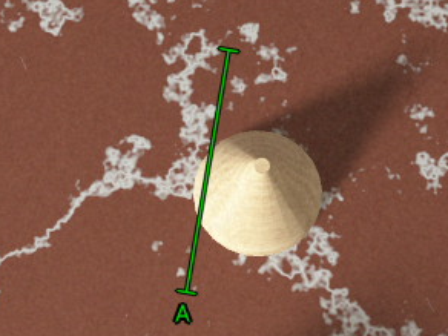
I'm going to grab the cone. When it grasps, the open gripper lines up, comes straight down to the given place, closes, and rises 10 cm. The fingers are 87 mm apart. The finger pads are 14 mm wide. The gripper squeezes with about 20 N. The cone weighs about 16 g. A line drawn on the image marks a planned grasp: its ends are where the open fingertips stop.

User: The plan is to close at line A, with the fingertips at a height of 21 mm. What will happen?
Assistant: It slips out as the fingers close.
